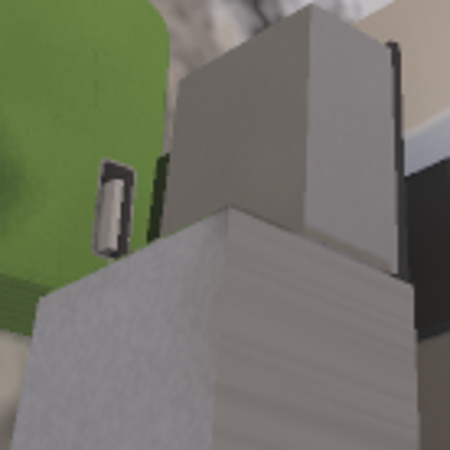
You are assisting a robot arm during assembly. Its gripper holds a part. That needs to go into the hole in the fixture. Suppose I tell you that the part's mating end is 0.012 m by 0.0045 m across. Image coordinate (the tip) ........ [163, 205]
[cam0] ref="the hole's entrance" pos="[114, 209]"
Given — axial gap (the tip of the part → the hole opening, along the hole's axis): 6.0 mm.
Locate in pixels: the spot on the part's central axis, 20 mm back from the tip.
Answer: [264, 154]
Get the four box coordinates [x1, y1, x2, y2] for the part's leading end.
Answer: [144, 158, 181, 254]
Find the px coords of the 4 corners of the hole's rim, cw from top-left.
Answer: [103, 159], [134, 170], [125, 261], [92, 252]
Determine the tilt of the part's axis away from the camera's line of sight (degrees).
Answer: 43
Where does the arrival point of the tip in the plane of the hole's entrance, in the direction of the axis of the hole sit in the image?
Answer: [135, 219]
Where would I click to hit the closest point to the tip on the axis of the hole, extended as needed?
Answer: [142, 195]
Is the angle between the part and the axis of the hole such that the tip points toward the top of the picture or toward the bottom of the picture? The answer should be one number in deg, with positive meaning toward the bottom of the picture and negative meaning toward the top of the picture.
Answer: 0
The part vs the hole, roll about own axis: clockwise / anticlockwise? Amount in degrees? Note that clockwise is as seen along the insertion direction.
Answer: 3 deg clockwise
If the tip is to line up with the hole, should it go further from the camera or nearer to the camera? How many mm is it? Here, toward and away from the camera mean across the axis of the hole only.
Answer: 2.7 mm nearer
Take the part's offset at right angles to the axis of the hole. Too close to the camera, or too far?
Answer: Too far.
